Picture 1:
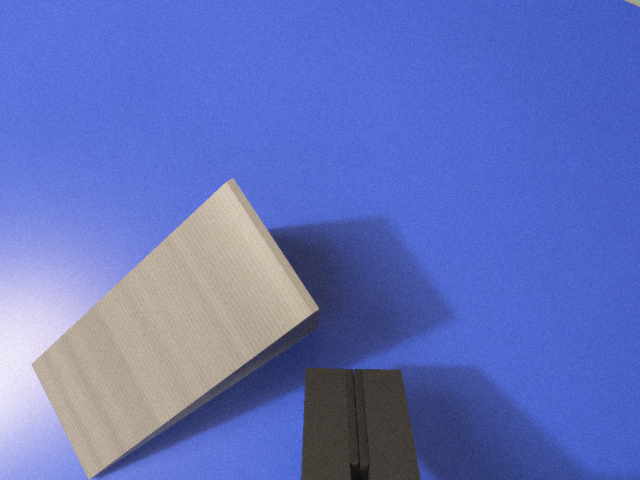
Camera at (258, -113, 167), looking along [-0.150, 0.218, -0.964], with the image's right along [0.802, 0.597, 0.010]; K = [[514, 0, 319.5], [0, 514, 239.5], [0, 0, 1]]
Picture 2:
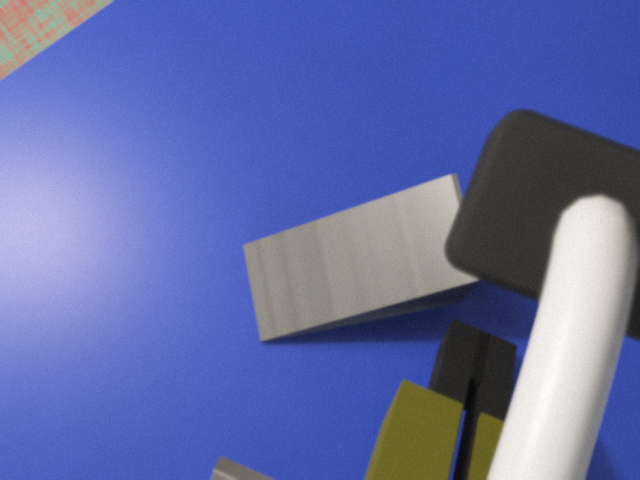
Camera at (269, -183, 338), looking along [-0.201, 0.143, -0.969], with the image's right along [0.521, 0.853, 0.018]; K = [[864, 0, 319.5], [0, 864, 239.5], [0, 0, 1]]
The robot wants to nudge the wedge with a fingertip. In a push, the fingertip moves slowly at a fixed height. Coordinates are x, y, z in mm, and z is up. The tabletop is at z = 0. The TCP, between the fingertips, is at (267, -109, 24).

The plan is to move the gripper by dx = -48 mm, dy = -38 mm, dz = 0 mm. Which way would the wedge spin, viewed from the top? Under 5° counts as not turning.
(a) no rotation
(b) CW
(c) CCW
b

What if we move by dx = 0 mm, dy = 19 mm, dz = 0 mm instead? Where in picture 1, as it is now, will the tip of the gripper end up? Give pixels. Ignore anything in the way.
(391, 330)

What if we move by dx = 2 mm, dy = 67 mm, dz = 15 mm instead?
(509, 184)

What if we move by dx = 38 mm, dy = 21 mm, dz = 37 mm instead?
(585, 420)
